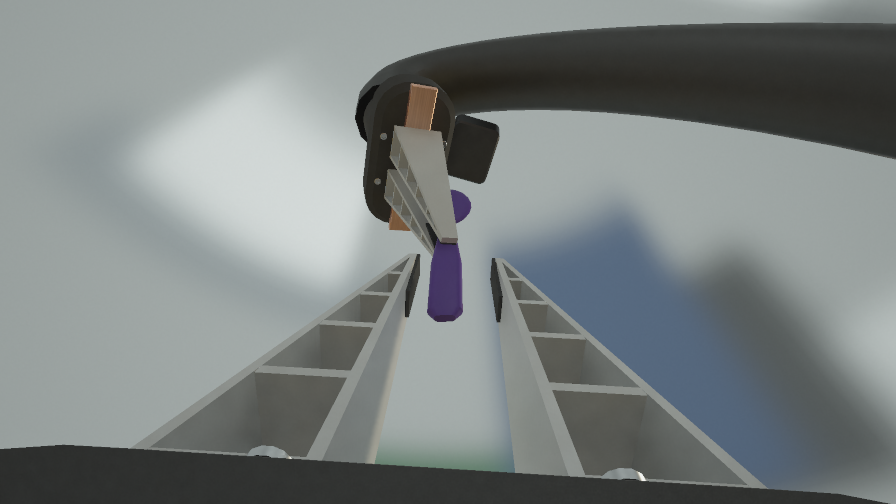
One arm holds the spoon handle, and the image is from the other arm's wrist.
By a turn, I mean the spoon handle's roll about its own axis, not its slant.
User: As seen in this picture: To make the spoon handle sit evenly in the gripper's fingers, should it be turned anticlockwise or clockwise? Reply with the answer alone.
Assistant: clockwise
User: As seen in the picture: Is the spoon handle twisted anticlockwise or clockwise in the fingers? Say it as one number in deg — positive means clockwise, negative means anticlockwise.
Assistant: -15
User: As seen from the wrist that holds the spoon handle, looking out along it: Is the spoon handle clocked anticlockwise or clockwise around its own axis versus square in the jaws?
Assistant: clockwise
